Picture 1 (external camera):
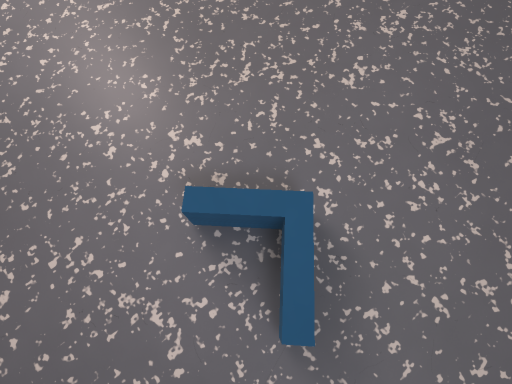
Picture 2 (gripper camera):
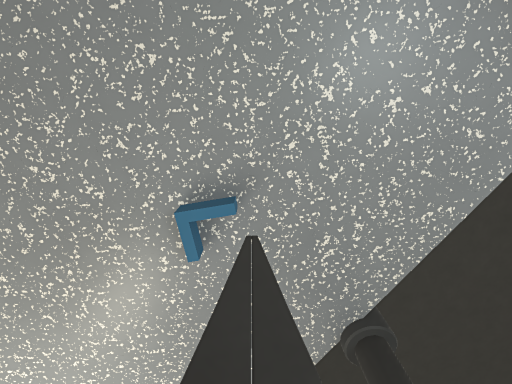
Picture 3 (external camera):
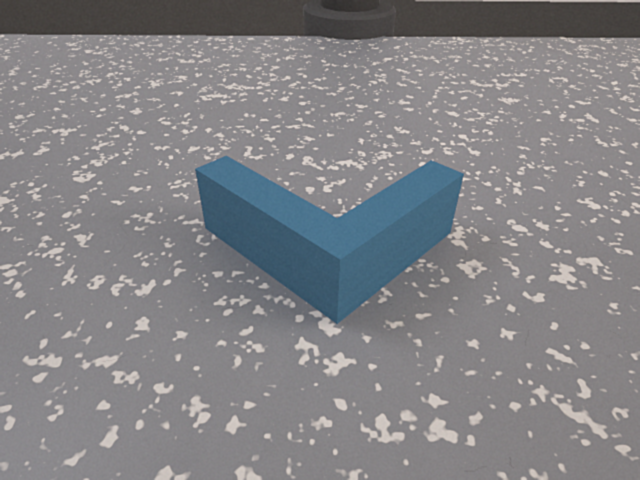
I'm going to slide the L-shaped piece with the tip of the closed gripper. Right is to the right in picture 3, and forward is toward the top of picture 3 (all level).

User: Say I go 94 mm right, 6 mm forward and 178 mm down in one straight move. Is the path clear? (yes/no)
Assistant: yes
